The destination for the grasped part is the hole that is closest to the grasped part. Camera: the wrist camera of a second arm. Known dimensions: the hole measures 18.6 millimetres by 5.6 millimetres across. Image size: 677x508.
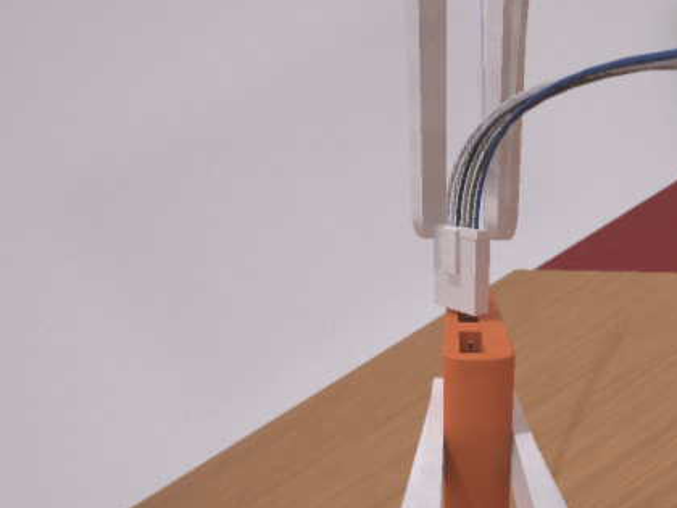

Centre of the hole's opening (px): [467, 315]
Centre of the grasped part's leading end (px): [460, 308]
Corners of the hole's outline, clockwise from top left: [457, 308], [476, 308], [479, 322], [458, 322]
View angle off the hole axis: 77.4°
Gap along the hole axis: 1.7 mm
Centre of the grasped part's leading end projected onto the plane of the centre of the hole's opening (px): [460, 314]
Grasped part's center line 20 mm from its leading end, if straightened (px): [460, 235]
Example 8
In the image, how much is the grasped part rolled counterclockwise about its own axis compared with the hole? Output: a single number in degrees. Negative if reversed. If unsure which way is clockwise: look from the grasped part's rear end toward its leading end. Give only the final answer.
+38.2
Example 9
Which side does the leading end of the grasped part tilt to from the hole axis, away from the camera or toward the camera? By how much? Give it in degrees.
Away, 3.4°
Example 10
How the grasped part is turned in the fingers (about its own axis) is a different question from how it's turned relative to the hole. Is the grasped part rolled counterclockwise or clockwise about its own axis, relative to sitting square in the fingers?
Clockwise
